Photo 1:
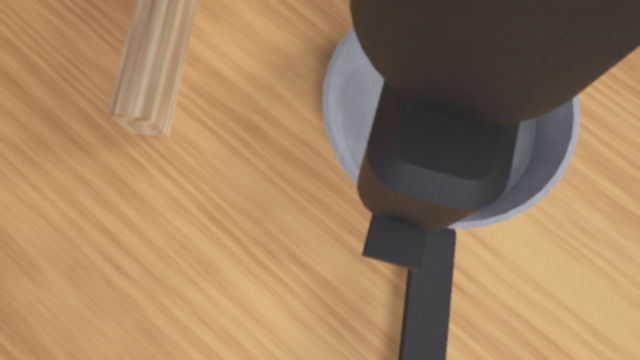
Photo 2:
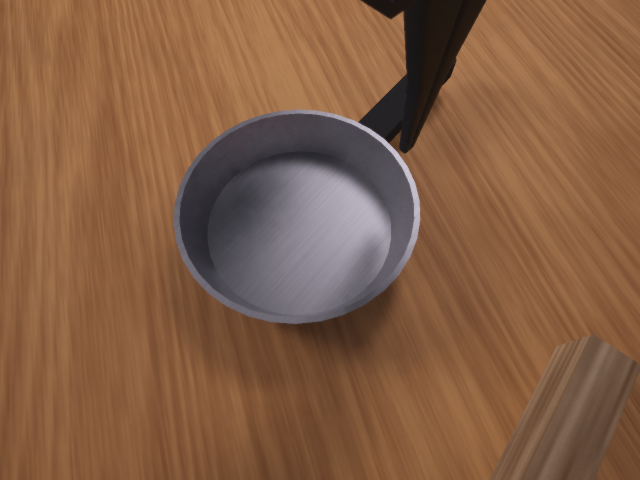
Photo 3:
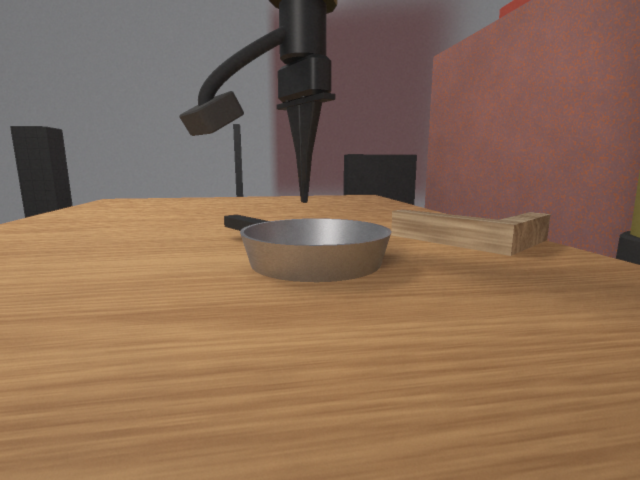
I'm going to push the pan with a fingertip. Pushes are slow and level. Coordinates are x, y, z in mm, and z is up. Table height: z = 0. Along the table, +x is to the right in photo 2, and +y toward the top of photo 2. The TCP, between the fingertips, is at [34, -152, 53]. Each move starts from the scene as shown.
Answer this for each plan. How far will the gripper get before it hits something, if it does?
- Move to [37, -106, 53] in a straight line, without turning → All the way
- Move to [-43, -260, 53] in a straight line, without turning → All the way
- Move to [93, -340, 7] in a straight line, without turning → About 163 mm
